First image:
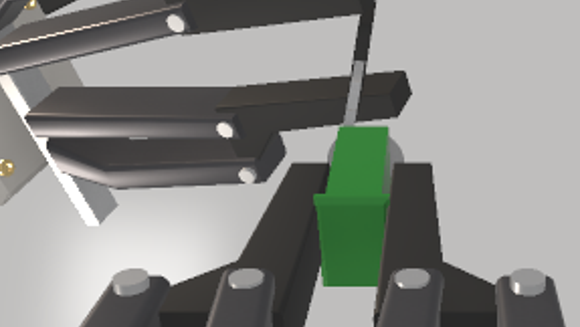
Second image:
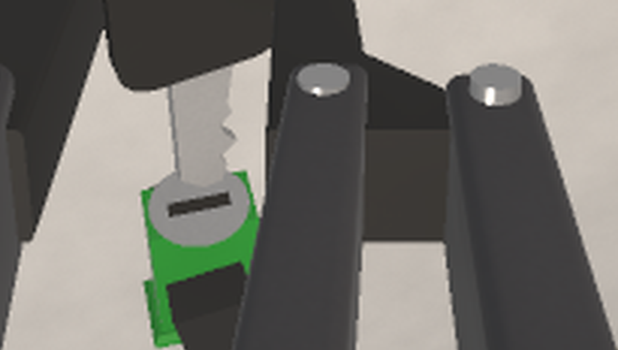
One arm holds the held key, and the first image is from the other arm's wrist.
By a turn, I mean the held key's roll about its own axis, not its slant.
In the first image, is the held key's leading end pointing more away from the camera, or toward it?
Toward

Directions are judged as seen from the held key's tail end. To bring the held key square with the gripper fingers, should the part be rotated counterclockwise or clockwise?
Clockwise

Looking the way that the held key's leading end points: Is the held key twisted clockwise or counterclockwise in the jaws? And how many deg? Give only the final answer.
Counterclockwise, 25 deg
